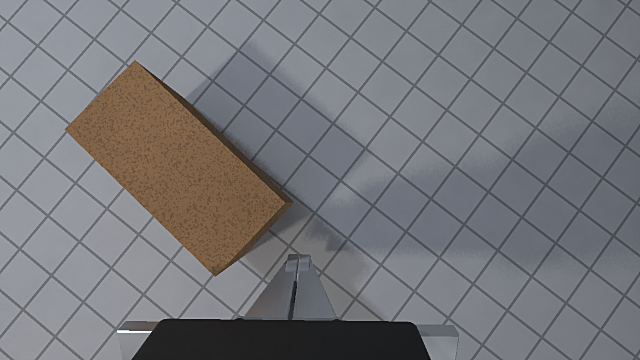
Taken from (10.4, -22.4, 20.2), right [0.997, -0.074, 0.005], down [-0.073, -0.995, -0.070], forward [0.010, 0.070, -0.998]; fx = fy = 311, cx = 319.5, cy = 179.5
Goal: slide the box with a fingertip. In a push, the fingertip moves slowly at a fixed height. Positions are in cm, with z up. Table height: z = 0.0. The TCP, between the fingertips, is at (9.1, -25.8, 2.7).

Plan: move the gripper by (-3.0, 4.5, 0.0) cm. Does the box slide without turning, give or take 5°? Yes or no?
No

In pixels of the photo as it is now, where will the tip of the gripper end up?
(241, 189)
